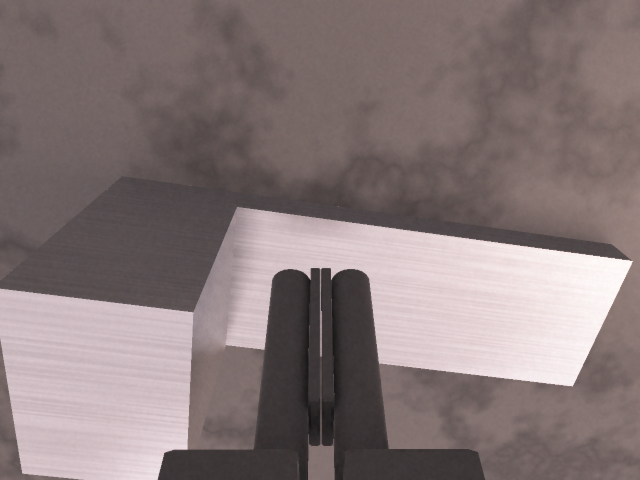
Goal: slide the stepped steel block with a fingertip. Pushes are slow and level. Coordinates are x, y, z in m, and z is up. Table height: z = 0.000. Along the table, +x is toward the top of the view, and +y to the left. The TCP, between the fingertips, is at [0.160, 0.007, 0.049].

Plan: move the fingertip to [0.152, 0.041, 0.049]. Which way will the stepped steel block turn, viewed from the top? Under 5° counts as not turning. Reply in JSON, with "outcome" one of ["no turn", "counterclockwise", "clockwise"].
{"outcome": "counterclockwise"}

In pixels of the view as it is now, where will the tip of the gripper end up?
[172, 318]
